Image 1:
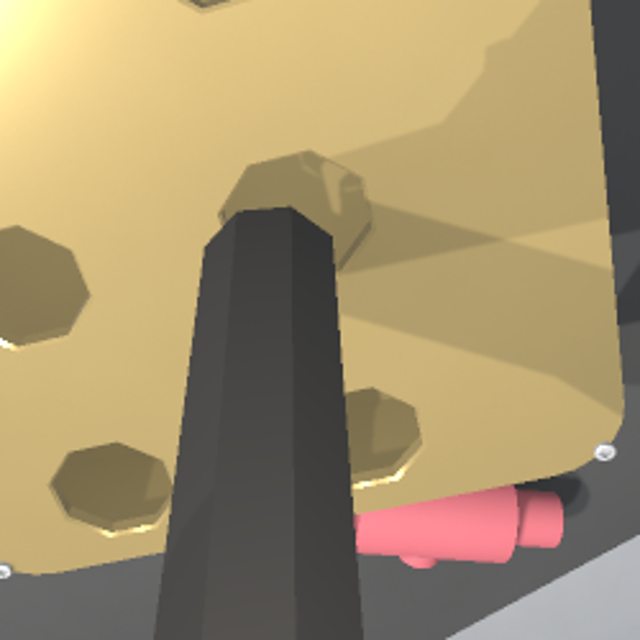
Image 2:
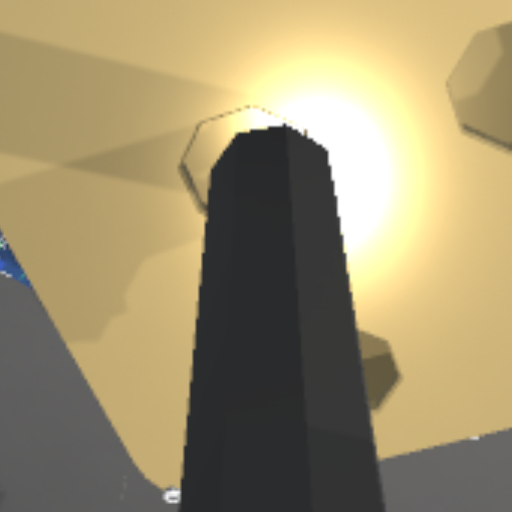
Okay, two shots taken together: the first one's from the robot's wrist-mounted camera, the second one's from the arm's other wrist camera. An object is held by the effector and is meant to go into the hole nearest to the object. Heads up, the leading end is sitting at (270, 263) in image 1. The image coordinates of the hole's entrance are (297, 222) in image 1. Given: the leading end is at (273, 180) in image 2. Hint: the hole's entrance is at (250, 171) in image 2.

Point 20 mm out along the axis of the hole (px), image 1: (303, 275)
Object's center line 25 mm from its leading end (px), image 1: (268, 341)
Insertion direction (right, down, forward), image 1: [0.01, -0.55, 0.84]
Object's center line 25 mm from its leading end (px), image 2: (275, 243)
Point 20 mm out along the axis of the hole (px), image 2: (245, 218)
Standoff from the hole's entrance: 10.6 mm
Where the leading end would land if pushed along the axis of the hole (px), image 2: (274, 156)
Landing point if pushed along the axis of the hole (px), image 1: (268, 236)
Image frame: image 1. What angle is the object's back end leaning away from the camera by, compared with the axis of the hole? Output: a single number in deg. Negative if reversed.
1
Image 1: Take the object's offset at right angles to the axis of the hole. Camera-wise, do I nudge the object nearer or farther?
nearer
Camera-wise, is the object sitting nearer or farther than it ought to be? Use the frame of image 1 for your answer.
farther
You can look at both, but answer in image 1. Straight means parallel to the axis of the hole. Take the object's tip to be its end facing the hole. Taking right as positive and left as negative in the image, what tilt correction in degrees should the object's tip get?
-3°
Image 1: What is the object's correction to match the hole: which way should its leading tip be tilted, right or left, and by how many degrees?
Left, 3 degrees
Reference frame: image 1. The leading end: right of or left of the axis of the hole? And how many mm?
Left, 6.0 mm
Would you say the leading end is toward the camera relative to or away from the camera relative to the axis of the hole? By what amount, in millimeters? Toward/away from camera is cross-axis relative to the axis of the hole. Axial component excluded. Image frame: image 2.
Toward, 4.1 mm
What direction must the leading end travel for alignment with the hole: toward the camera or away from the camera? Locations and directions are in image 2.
Away
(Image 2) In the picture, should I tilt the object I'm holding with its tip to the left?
No
